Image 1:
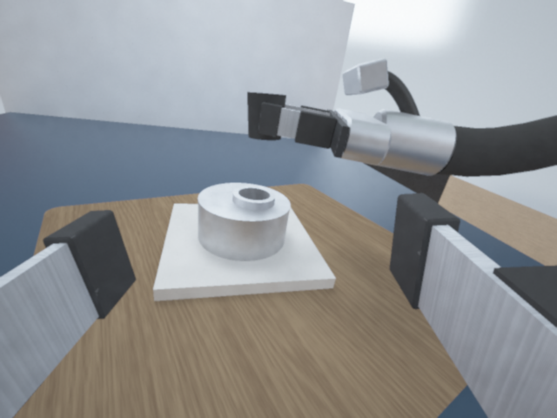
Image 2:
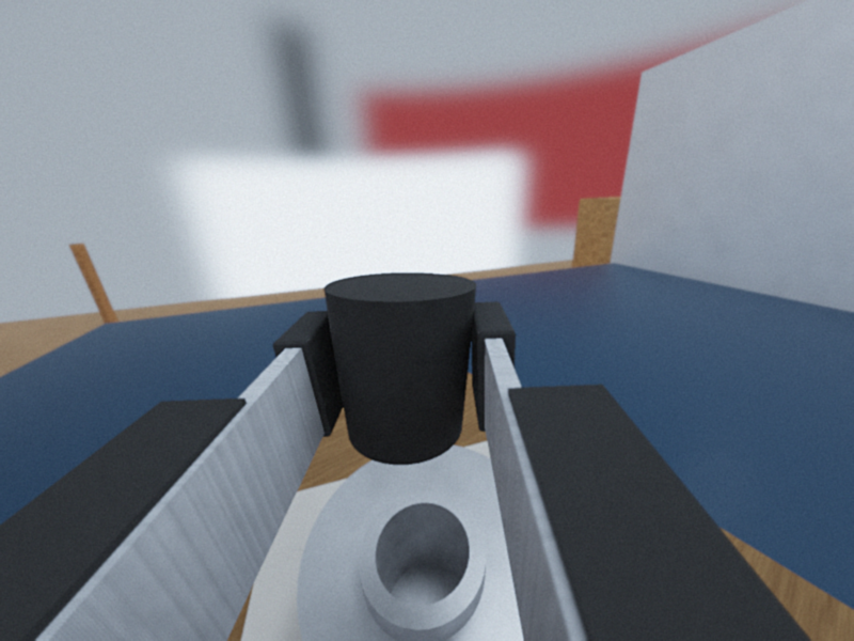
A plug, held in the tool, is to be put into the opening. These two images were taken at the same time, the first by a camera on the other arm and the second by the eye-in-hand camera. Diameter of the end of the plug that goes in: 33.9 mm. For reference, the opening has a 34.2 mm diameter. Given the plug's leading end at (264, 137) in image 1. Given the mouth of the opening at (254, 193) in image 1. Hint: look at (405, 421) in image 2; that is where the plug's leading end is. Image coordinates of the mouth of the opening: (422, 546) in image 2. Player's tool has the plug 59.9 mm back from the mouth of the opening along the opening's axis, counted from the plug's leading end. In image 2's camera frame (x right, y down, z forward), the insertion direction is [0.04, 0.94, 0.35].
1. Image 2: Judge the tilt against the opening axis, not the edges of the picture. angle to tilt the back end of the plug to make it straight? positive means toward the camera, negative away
+3°
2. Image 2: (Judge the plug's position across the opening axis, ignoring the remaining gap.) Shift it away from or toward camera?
Away
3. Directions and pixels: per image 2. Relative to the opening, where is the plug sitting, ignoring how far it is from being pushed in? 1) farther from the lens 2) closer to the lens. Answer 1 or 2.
2
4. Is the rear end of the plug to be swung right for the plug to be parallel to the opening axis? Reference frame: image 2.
No
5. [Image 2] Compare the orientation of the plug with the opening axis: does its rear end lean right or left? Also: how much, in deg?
3° right
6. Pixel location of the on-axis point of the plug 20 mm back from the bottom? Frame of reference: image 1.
(265, 116)
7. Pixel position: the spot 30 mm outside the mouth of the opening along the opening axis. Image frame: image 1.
(257, 166)
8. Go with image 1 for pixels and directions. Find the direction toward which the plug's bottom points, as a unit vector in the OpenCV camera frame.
[-0.07, 0.92, 0.38]
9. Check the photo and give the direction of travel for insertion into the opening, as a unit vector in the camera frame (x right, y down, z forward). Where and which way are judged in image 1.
[-0.13, 0.90, 0.42]
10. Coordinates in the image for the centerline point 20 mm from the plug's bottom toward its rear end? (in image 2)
(404, 356)
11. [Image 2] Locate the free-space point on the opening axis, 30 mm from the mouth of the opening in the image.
(417, 486)
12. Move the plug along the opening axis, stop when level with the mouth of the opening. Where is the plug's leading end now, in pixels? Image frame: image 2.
(418, 560)
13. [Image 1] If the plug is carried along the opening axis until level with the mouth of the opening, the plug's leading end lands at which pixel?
(258, 194)
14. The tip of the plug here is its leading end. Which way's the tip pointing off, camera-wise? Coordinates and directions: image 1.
Toward the camera.
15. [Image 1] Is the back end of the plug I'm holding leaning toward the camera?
No.
